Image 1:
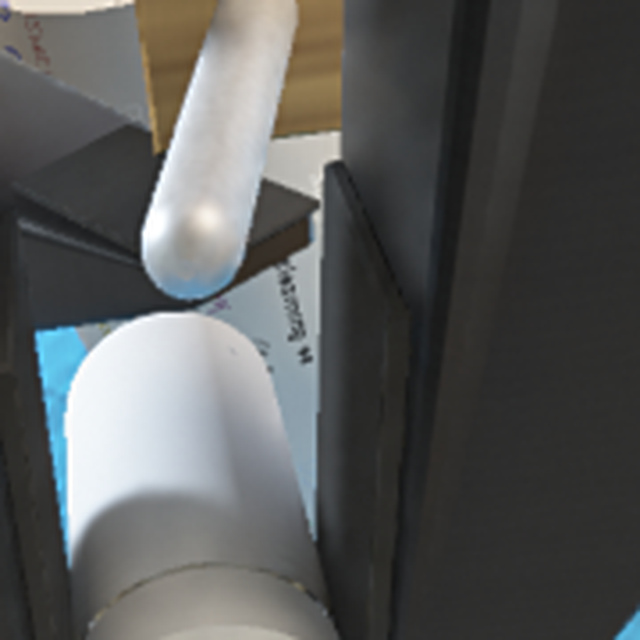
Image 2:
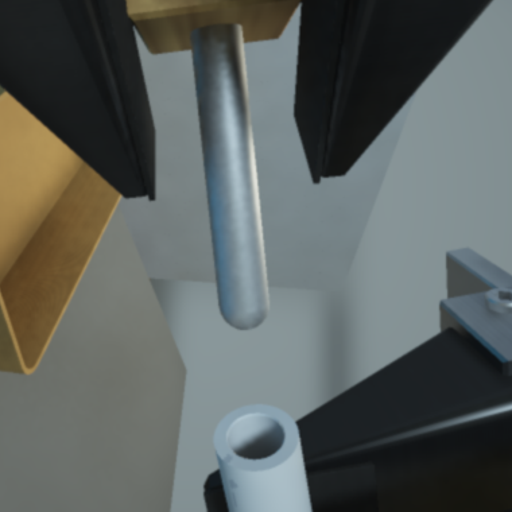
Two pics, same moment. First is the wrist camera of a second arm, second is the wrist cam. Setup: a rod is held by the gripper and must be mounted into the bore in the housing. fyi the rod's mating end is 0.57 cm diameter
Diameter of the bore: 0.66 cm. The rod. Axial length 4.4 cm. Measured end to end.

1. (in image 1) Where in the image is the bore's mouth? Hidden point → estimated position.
[169, 415]

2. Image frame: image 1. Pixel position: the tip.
[185, 270]

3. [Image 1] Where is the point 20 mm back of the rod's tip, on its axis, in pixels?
[231, 103]

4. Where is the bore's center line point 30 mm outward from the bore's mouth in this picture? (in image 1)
[138, 188]

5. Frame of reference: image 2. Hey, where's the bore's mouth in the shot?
[255, 435]

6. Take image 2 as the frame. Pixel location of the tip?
[246, 328]

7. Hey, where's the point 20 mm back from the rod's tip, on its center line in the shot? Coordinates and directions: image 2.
[228, 150]

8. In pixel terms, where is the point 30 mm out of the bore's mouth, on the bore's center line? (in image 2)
[207, 193]

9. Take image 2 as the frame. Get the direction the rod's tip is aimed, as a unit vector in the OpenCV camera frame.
[0.11, 0.99, 0.06]

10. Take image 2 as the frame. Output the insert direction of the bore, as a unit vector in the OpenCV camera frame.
[0.20, 0.94, 0.28]

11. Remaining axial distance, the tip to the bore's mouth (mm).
13.0 mm

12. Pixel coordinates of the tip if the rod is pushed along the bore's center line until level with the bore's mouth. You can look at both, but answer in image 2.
[264, 421]

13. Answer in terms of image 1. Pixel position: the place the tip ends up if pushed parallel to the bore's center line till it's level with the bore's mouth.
[206, 382]

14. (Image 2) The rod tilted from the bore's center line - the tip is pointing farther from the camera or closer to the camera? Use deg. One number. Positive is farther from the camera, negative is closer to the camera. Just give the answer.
-13

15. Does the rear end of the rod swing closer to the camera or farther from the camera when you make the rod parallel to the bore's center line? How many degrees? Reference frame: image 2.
13° closer

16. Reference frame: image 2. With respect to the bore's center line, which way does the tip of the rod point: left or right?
left

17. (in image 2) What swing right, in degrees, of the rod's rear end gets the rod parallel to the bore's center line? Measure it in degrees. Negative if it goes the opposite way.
-5

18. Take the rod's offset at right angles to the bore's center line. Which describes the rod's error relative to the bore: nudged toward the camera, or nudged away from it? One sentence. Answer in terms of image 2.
It's nudged away from the camera.

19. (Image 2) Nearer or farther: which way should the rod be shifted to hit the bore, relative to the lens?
Nearer

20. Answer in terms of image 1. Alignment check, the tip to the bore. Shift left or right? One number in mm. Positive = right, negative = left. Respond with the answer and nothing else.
-1.9

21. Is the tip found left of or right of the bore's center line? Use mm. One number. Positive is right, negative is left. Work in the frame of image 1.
1.9

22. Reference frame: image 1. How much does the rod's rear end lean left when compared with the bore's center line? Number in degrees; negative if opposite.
-13
